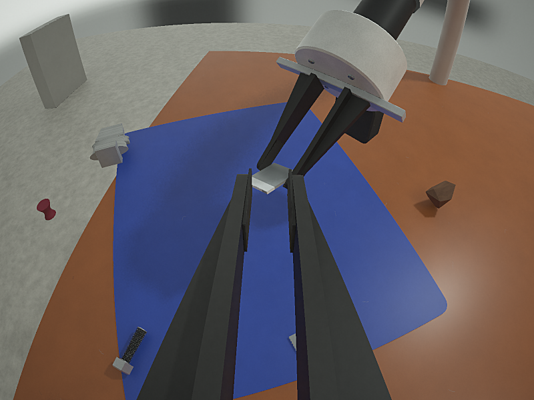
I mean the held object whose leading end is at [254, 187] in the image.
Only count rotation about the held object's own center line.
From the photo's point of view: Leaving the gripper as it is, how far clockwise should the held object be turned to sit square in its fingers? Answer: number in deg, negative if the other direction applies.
14
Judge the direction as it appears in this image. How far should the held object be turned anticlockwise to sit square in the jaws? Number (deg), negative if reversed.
-14
